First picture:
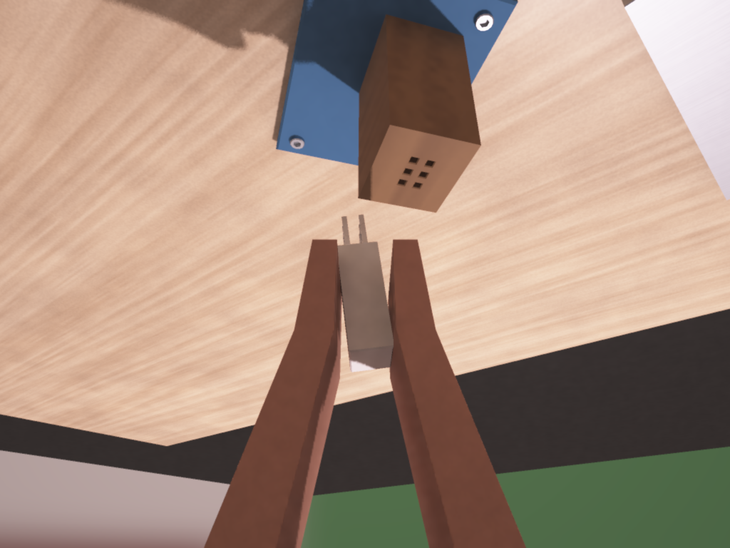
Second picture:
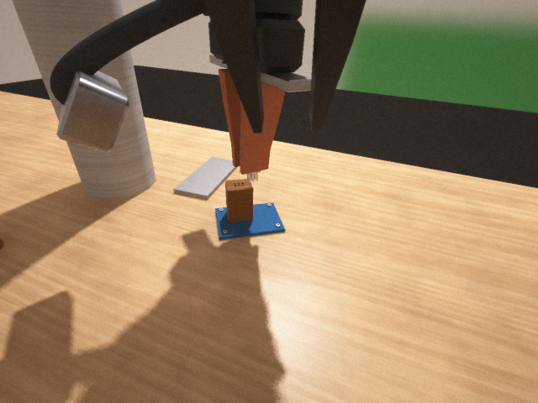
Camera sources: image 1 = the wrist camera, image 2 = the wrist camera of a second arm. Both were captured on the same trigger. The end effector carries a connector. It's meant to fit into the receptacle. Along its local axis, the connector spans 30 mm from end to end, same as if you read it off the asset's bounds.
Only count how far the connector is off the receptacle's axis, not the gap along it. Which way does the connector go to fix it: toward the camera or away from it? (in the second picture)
Away from the camera, 9.0 mm.
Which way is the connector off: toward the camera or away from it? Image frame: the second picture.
Toward the camera, 9.0 mm.
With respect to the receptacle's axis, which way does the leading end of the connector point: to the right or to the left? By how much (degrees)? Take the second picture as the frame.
1.3° right
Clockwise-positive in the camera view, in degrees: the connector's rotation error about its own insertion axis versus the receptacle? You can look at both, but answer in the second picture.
-16.2°
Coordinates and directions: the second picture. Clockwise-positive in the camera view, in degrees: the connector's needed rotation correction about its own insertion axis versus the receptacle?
16.2°
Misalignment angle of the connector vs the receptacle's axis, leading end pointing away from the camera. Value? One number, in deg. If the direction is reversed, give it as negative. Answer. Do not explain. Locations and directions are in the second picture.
-7.4
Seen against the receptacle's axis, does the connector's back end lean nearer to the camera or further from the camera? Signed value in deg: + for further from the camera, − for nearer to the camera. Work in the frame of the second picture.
7.4
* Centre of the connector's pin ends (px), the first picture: (352, 226)
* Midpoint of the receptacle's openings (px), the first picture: (415, 173)
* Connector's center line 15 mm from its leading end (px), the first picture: (361, 288)
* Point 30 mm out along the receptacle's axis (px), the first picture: (424, 300)
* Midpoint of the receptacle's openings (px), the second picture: (238, 184)
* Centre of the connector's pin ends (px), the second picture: (252, 180)
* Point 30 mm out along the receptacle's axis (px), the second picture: (238, 153)
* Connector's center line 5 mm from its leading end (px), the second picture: (252, 175)
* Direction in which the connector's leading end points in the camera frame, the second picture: [-0.01, 0.91, 0.42]
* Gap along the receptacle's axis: 8.7 mm
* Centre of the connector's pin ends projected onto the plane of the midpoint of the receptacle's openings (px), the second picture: (252, 189)
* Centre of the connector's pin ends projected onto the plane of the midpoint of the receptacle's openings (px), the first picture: (353, 194)
